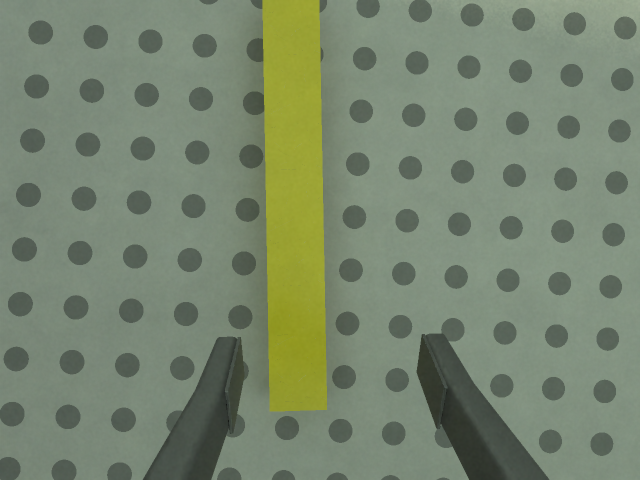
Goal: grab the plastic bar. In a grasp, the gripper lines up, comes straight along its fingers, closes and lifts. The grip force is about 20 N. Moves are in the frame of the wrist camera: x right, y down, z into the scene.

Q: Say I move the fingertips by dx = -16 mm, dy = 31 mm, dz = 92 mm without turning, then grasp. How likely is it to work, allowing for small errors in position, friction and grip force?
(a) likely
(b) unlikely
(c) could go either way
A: a
